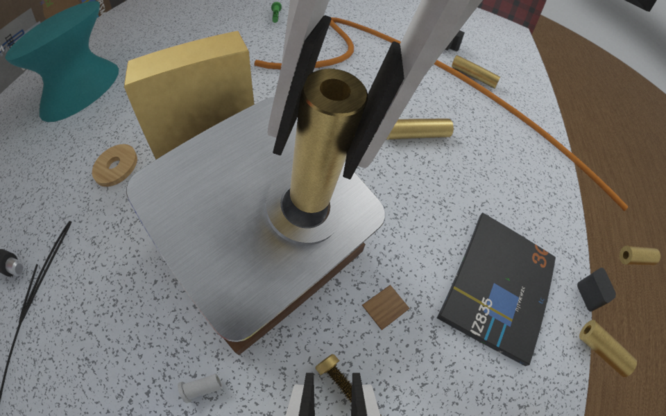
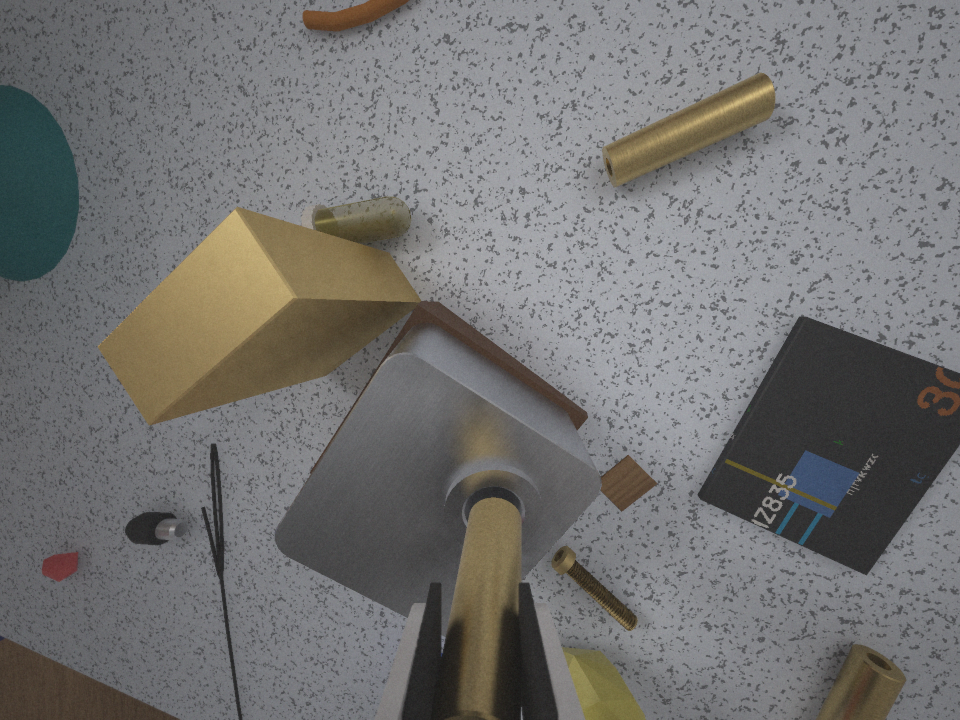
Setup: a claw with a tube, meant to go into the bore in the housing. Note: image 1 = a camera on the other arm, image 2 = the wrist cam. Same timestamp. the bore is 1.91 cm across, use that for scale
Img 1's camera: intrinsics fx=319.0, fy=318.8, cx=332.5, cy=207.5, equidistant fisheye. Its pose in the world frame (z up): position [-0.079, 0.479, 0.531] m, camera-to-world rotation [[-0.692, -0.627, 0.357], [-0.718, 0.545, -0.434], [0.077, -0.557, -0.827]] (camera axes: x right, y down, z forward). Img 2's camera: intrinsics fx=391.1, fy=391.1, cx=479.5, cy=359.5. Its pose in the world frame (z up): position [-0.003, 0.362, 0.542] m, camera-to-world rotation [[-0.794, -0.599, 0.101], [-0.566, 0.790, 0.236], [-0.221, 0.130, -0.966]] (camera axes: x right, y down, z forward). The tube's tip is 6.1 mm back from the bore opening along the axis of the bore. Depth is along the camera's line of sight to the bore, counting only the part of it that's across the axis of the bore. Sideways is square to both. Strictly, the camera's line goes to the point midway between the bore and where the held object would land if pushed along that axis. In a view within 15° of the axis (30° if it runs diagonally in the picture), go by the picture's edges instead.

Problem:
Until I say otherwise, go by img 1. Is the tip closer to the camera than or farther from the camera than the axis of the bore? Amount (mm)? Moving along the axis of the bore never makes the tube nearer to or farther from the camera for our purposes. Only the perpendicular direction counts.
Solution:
Farther, 2.3 mm
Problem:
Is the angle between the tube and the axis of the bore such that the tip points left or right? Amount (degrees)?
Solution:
Right, 6 degrees
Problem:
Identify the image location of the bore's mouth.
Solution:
(305, 204)
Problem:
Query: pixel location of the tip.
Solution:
(310, 193)
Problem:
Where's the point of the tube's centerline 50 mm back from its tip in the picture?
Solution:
(330, 109)
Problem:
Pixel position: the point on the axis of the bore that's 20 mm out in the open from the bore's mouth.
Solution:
(316, 182)
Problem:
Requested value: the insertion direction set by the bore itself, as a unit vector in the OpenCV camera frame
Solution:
[-0.26, 0.37, 0.89]
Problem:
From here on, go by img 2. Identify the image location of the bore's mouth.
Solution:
(493, 513)
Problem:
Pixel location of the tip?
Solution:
(495, 520)
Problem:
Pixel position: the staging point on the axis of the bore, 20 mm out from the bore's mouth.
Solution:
(495, 560)
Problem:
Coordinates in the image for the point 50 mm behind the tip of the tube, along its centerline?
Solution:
(477, 698)
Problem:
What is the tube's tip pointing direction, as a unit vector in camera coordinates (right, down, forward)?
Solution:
[0.10, -0.29, 0.95]
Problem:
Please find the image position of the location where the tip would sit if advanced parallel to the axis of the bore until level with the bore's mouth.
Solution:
(494, 507)
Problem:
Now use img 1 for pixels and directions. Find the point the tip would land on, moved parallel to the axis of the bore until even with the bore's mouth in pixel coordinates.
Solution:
(307, 199)
